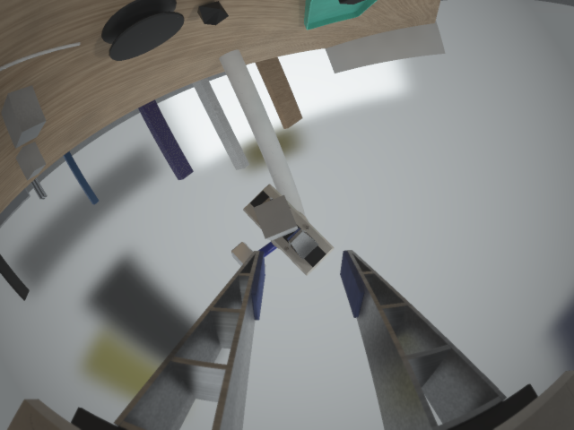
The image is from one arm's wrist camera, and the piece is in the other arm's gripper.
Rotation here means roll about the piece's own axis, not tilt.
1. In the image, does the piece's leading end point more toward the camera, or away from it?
Toward
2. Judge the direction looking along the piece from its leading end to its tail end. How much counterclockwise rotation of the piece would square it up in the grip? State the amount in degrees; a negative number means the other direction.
22
